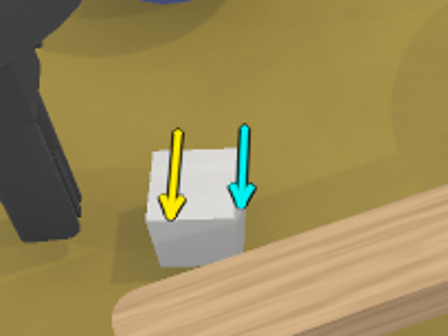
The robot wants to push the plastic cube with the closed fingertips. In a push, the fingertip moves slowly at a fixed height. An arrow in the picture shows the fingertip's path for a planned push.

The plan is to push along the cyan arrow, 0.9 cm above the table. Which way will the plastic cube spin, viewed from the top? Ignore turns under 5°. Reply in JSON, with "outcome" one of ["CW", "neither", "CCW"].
{"outcome": "CW"}
